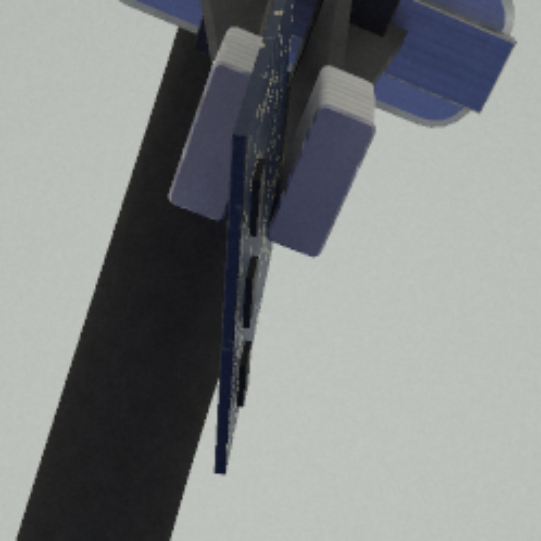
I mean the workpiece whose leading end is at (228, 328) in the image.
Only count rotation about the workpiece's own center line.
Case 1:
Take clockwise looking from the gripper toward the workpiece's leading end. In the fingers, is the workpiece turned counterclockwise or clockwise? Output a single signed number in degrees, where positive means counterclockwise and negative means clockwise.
-16
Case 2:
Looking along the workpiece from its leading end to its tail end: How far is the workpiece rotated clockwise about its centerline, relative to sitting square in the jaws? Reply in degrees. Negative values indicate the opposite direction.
-16
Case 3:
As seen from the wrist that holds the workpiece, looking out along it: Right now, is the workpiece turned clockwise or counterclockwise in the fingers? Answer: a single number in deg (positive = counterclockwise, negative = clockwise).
-16
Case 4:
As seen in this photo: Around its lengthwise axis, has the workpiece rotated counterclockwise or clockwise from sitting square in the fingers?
counterclockwise
